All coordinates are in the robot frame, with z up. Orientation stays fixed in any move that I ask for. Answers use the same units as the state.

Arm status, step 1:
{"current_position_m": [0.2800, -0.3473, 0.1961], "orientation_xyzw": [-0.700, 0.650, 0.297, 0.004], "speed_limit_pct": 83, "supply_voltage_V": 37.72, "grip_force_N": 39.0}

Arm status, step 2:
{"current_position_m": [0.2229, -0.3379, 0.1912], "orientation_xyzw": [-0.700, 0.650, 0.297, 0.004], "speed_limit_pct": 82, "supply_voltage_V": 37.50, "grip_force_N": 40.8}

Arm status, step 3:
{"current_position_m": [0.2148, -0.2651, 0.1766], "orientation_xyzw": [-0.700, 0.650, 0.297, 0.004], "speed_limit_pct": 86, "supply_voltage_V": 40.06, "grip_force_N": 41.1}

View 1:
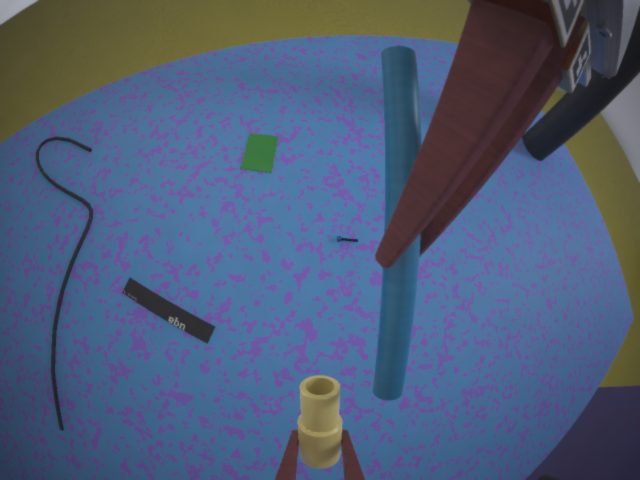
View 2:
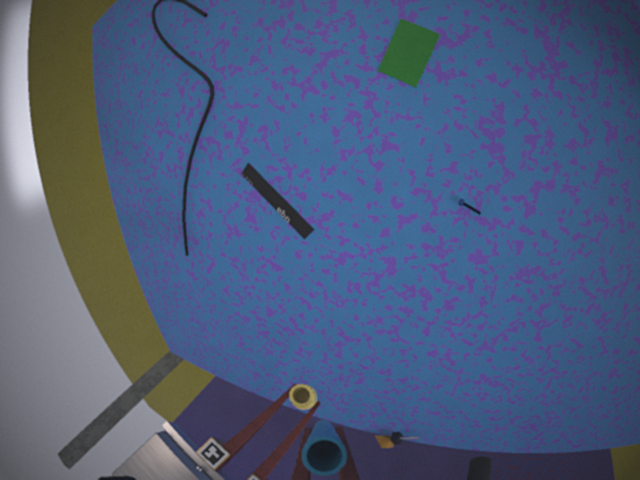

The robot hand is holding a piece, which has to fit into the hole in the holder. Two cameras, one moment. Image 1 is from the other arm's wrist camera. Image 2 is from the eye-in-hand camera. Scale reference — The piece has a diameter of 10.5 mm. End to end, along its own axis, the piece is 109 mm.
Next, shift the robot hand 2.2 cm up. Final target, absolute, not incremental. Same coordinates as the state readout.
[0.2148, -0.2651, 0.1986]
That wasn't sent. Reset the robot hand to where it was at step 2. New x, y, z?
[0.2229, -0.3379, 0.1912]
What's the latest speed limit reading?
86%
